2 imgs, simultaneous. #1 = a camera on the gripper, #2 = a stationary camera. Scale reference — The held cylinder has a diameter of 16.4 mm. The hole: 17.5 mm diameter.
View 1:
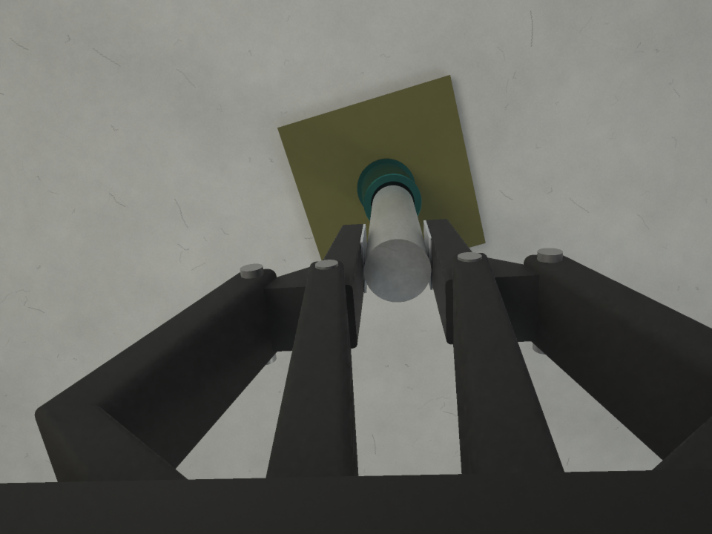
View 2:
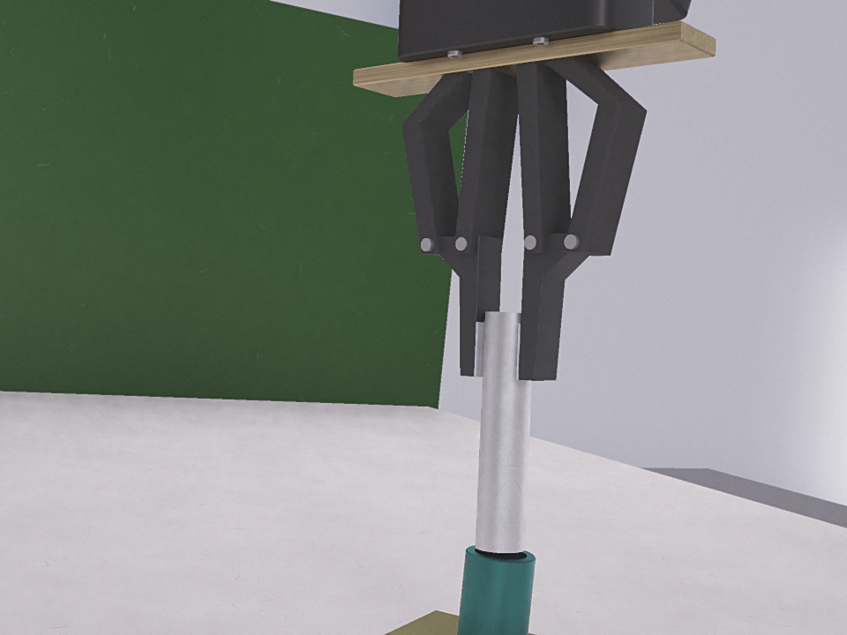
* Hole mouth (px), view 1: (392, 203)
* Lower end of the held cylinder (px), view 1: (392, 206)
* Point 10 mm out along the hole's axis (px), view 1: (395, 208)
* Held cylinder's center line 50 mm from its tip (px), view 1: (395, 240)
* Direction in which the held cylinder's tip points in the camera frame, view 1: [0.05, -0.33, 0.94]
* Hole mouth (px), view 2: (500, 552)
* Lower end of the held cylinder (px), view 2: (499, 548)
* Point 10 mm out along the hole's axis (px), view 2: (503, 523)
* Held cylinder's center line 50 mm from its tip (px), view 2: (506, 397)
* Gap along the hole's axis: 2 mm
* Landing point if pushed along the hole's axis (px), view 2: (499, 553)
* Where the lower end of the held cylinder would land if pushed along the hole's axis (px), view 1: (392, 205)
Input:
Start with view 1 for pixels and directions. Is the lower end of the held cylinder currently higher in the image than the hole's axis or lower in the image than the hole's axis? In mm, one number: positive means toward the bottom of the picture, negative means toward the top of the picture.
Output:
1
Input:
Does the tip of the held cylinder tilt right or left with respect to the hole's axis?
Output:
Right
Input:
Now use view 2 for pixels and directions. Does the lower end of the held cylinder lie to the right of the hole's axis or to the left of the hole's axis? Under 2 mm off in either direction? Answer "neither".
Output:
neither
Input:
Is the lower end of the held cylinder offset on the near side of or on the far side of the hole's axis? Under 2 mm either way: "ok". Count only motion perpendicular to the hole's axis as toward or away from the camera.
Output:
ok
